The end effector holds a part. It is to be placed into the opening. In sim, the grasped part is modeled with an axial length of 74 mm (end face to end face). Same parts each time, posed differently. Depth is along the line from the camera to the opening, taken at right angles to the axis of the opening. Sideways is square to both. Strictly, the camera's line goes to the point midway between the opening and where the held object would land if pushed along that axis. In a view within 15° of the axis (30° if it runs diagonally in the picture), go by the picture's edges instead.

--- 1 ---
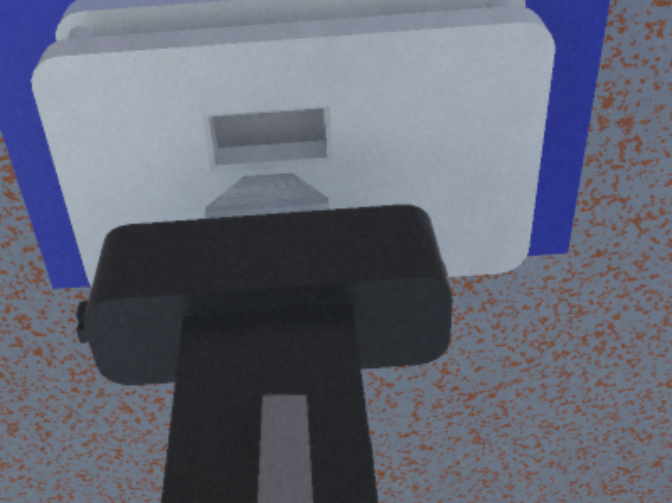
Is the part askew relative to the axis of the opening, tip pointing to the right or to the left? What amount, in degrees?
0°
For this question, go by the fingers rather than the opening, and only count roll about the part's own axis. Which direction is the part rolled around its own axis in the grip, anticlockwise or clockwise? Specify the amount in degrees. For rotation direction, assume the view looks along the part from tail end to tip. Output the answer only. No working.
4° anticlockwise
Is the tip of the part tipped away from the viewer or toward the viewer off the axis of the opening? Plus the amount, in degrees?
0°
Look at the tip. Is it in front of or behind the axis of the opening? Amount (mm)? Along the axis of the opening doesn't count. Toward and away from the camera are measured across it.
0.8 mm in front

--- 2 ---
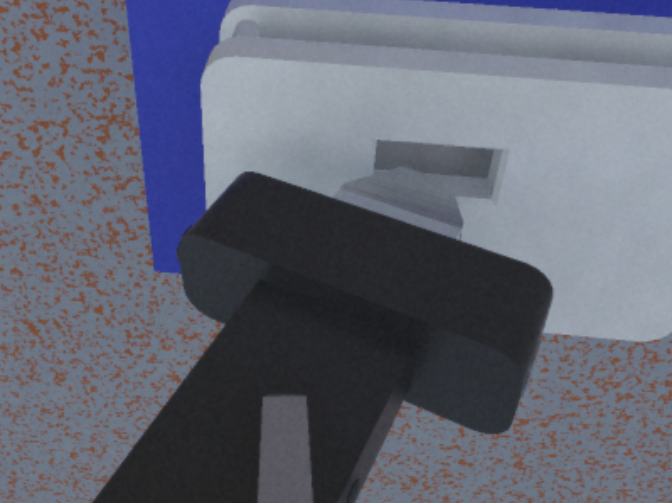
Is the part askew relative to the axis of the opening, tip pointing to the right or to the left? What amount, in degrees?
22° right
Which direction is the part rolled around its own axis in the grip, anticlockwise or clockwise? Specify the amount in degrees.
0°
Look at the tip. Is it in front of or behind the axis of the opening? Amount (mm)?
5.2 mm in front

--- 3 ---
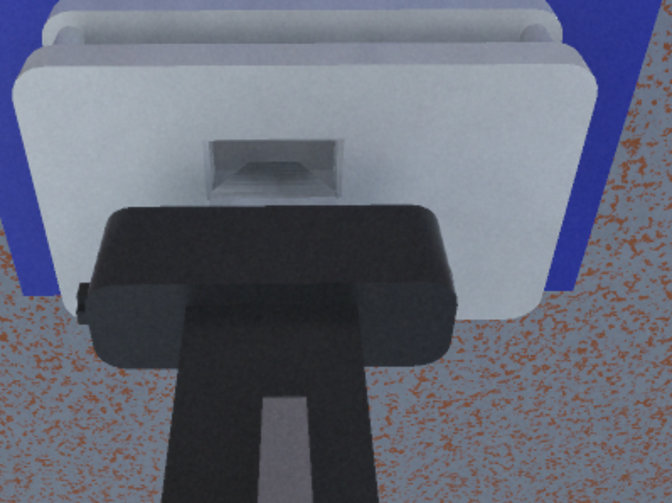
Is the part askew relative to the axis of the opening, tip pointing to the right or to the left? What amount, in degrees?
0°
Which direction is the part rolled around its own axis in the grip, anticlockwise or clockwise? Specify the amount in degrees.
0°
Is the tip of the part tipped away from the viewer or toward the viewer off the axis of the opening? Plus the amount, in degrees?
0°
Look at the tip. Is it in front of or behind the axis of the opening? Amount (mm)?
0.0 mm

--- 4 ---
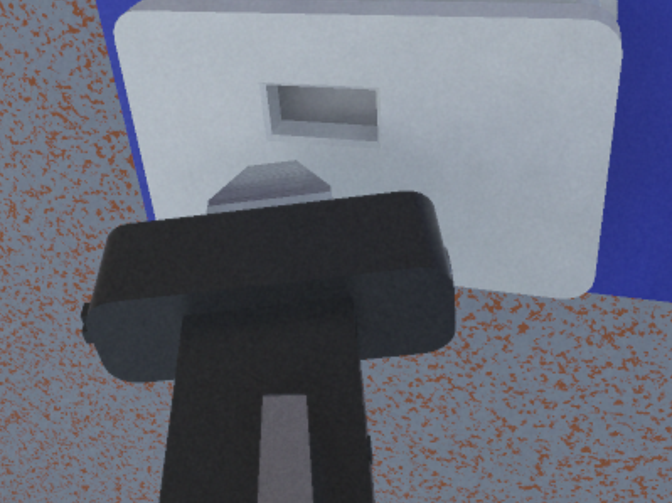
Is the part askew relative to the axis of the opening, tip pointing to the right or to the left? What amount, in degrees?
18° left
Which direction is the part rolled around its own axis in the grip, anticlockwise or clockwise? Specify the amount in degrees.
8° anticlockwise
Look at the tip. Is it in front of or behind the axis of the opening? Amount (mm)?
1.2 mm behind

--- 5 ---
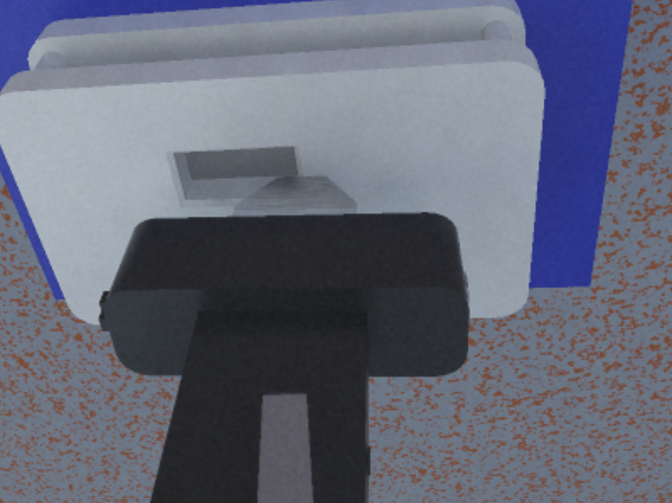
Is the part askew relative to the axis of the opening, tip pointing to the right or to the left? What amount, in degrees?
1° right
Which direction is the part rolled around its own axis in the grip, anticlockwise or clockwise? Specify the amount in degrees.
6° anticlockwise
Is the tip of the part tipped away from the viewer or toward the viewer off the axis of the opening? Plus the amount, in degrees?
3° away
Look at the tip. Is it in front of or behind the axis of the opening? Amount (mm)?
3.3 mm in front

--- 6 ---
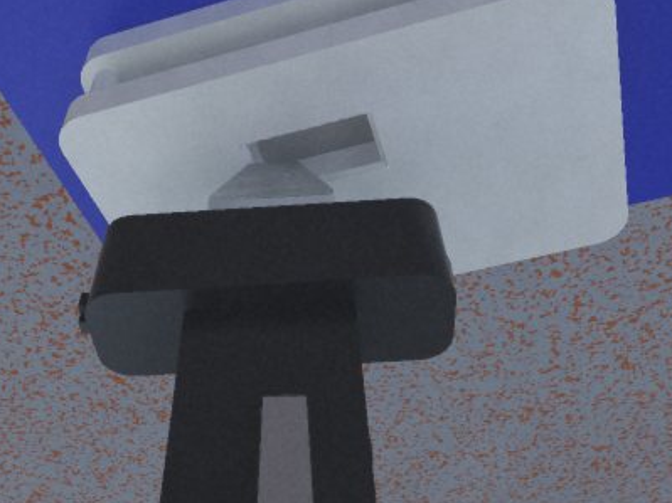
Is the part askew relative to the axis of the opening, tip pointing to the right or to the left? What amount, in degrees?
0°
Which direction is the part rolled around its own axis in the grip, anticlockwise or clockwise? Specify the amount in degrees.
4° anticlockwise
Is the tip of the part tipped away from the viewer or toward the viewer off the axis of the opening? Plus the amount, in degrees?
3° away
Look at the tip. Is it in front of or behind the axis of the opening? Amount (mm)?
0.5 mm in front

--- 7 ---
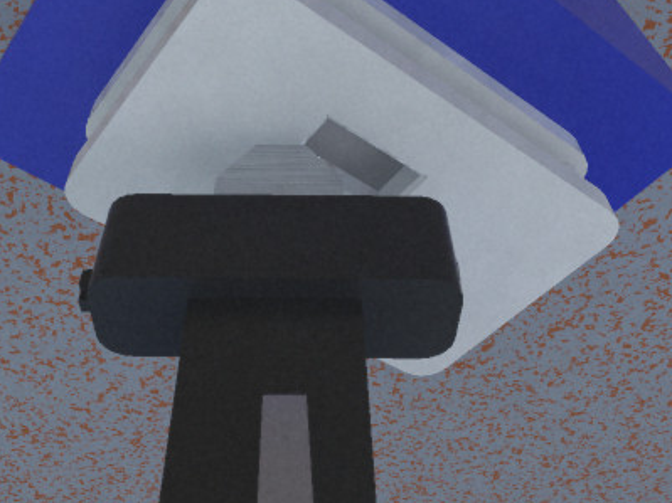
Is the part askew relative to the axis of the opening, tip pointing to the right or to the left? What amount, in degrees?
2° right
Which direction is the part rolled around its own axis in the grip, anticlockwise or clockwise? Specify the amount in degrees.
0°
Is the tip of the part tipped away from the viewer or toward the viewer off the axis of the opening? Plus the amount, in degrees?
3° toward
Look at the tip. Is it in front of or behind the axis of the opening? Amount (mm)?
10.3 mm in front
